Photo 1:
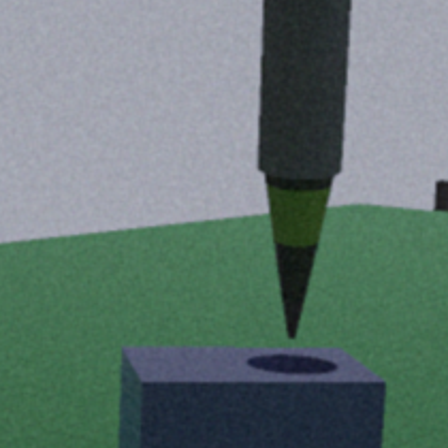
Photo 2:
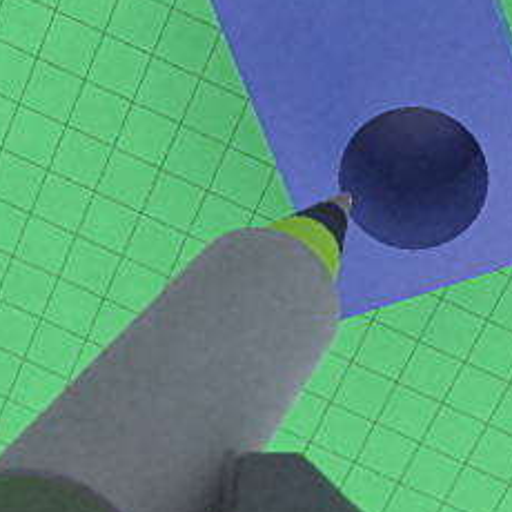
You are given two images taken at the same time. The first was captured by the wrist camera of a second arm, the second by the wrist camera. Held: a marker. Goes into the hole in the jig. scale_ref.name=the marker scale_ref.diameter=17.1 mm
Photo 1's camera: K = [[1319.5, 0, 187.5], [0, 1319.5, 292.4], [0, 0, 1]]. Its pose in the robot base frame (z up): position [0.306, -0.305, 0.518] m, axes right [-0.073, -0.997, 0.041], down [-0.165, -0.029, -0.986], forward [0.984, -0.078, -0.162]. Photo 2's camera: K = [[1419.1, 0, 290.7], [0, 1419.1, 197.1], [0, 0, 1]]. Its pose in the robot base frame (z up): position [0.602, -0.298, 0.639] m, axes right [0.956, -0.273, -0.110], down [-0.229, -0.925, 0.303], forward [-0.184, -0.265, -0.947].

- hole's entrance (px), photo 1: (292, 364)
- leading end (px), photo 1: (291, 337)
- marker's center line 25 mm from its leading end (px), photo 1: (296, 222)
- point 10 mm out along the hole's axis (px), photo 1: (294, 318)
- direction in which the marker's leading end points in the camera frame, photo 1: [-0.02, 0.94, 0.33]
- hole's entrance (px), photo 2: (413, 179)
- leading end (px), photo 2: (345, 198)
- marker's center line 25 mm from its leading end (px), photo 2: (291, 265)
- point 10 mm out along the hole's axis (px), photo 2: (410, 202)
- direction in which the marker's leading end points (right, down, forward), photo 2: [0.28, -0.30, 0.91]
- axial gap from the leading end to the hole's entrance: 7.5 mm
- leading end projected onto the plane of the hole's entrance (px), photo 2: (349, 181)
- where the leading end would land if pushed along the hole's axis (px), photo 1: (289, 372)
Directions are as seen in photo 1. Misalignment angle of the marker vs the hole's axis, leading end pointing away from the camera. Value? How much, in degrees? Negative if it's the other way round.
9.8
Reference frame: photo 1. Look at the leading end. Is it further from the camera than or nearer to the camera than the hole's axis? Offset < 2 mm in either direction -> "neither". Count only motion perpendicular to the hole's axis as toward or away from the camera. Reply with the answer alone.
nearer
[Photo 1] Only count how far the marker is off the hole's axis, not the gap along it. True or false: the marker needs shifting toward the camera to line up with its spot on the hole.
False
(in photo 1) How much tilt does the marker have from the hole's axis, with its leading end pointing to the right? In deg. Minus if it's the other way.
0.4
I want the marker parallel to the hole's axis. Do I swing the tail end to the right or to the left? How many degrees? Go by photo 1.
right, 0.4°
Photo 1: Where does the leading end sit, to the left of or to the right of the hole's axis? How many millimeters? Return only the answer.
left, 0.4 mm
